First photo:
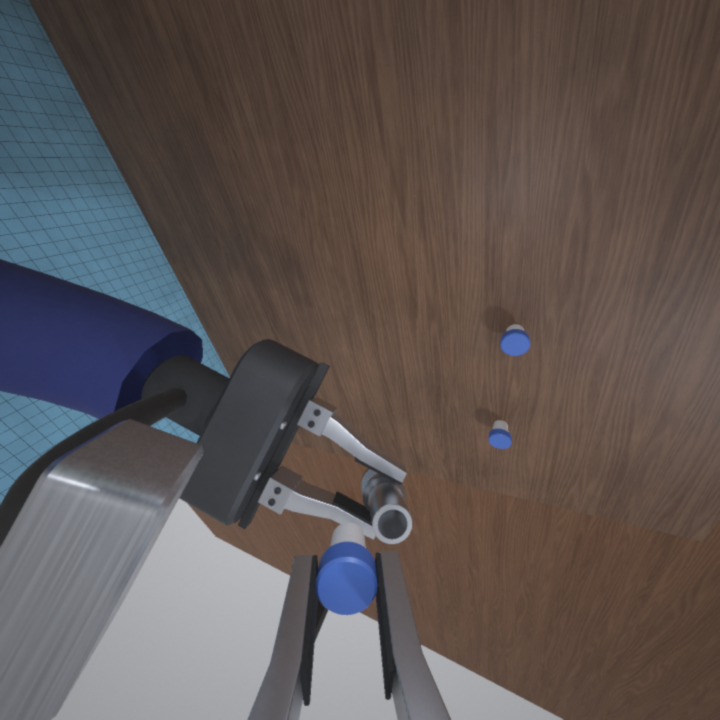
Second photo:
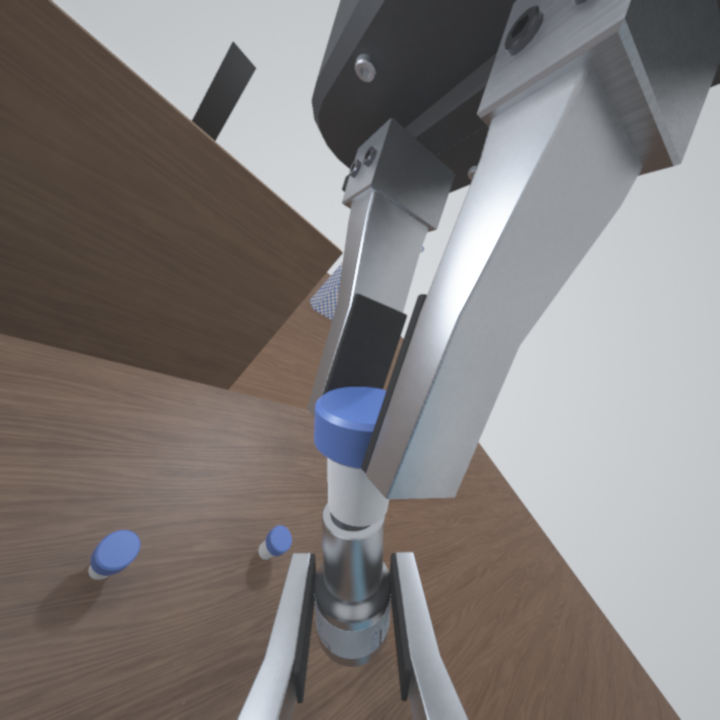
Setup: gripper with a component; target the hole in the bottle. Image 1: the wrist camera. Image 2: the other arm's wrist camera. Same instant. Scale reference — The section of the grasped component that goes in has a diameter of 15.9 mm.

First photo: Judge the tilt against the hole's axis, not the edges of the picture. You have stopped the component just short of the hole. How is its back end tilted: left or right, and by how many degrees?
Left, 3°
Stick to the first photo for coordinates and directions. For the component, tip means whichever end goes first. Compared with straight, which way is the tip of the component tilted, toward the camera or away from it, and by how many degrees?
Toward the camera, 3°
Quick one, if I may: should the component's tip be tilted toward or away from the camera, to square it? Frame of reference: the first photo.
Away
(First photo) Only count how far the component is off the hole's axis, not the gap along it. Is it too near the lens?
Yes
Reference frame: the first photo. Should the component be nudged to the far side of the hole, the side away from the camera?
Yes
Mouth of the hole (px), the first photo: [392, 524]
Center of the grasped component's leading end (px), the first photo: [348, 537]
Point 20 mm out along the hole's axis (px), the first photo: [399, 549]
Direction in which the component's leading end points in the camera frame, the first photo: [-0.01, -0.07, 1.00]
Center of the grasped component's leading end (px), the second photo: [357, 502]
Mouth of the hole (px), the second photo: [353, 512]
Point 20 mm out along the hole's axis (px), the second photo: [353, 463]
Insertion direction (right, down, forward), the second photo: [-0.01, 0.97, 0.23]
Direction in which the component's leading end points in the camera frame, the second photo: [-0.08, 0.97, 0.24]
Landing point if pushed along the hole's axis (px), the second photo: [357, 590]
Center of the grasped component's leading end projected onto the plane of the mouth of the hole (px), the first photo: [347, 505]
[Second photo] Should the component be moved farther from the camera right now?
Yes
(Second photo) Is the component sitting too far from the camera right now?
No
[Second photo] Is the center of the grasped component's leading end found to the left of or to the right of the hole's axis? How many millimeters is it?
1.3 mm right
